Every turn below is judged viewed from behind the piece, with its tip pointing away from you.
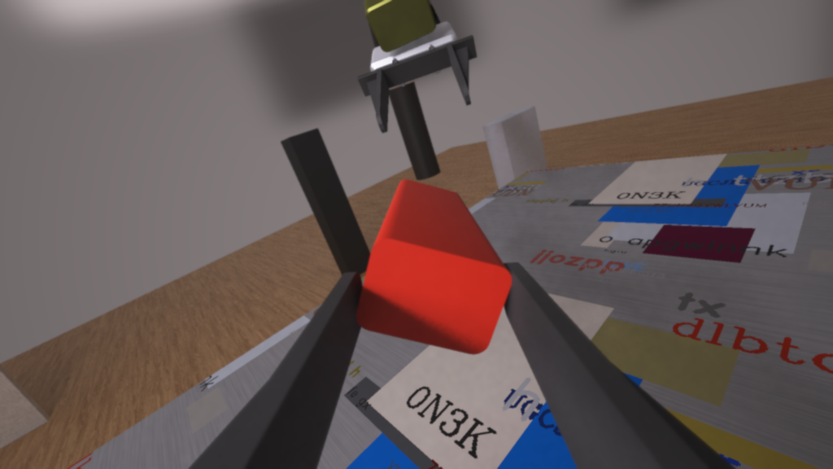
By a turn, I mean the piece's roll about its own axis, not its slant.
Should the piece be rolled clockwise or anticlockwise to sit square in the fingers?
Anticlockwise
